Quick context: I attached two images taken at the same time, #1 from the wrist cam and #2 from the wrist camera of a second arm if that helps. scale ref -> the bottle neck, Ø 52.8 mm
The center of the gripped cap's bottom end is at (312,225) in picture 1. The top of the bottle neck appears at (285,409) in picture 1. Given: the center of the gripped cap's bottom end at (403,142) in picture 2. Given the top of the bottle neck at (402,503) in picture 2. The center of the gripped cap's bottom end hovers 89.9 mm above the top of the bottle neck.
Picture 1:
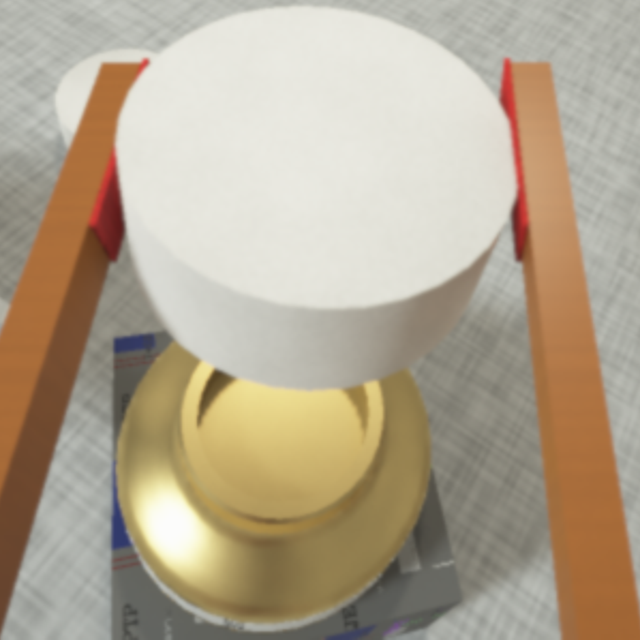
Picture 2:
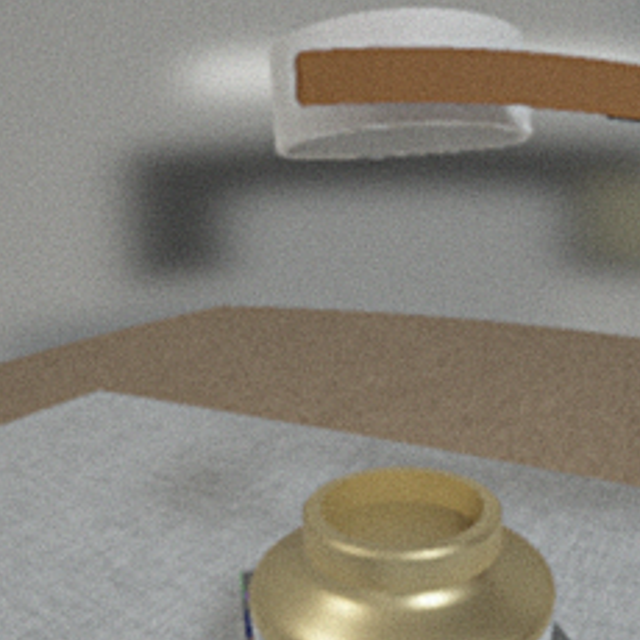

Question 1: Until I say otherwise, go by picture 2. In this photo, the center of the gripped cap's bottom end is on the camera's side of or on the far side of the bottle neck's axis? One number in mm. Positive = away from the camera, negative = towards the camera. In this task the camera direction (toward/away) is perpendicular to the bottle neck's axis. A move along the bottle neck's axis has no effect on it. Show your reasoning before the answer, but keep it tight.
Picture 2: leading end at (403,142), bottle neck at (402,503)
Picture 1: leading end at (312,225), bottle neck at (285,409)
Let g be the gap along the axis, d the offset away from picture 2's camera, and s the offset to the right in picture 2
s ≈ 1.4 mm
In picture 2 it looks 80.7 mm out along the axis: 0.9 g + 0.44 d = 80.7
In picture 1 it looks -0.1 mm across the axis (right is positive): 1.0 d = -0.1
Solving: g = 89.7 mm, d = -0.1 mm
Answer: -0.1

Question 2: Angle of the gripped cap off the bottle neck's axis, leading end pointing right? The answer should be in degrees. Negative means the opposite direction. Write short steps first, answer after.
Leading end at (403,142)
10 mm back along its center line: (400,101)
If it were straight, that would be at (403,101)
The difference has a component of 2.6 px left
At about 4.43 px/mm, that's 2.6 / 4.43 = 0.6 mm
Its back end leans asin(0.6 / 10) = 3° that way, so its leading end points right
Answer: 3
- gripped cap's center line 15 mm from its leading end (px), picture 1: (321,167)
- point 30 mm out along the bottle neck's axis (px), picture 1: (292,362)
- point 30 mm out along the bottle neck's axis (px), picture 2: (401,392)
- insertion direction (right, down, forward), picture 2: [0.02, 0.92, 0.38]
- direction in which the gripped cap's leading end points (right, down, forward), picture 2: [0.08, 0.92, 0.38]
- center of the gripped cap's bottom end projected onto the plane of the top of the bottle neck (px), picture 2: (407,503)
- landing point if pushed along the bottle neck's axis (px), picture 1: (283,415)
